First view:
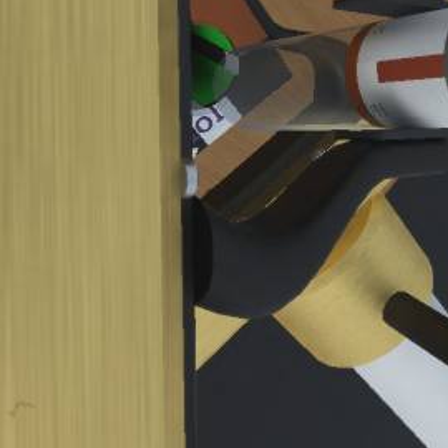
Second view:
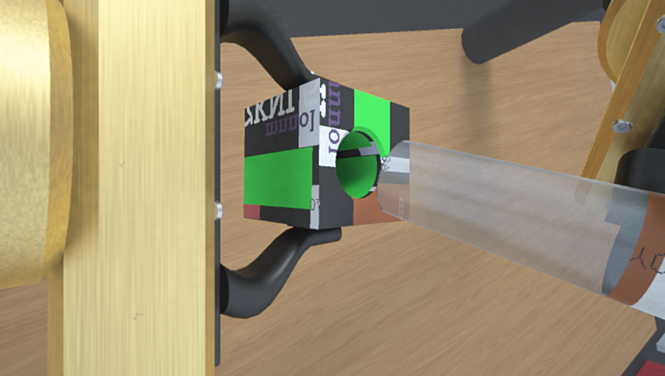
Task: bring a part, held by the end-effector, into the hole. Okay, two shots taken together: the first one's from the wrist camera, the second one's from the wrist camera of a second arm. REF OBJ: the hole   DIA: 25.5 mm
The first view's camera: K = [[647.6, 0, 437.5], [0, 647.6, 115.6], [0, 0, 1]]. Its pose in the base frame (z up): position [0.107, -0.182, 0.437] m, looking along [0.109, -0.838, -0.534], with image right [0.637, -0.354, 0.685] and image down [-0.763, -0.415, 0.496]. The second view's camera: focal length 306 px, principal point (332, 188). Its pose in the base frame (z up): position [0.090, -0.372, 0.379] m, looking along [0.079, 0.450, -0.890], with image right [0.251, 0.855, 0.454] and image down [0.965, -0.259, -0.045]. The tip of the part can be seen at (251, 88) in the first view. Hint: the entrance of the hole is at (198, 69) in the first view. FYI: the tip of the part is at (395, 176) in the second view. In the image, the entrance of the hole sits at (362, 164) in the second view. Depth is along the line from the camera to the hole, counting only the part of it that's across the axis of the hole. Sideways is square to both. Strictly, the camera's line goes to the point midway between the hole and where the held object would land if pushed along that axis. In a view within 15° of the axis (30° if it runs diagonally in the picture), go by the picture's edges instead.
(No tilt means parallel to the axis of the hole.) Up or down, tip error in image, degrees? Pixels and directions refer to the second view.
Up 17°
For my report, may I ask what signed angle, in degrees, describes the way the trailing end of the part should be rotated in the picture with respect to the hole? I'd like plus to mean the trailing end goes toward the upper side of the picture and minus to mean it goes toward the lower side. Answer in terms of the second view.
+17°
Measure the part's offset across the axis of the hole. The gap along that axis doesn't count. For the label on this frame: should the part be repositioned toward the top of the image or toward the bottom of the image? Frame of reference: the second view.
Top
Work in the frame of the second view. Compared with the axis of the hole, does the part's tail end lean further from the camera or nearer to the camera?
further
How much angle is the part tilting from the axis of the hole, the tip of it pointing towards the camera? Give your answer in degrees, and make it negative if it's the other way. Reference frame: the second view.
9
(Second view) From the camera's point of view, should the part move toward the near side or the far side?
Toward the far side.
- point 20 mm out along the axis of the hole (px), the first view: (227, 87)
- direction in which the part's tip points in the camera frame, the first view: [-0.74, 0.02, 0.67]
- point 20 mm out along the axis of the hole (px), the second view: (409, 161)
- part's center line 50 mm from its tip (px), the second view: (595, 235)
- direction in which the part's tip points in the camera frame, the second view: [-0.76, -0.28, 0.58]
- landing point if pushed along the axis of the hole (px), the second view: (352, 178)
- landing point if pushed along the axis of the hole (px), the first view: (223, 72)
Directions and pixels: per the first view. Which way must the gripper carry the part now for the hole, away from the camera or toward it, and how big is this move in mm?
Toward the camera, 7 mm.
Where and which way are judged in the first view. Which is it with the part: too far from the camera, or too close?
Too far from the camera, 7 mm.
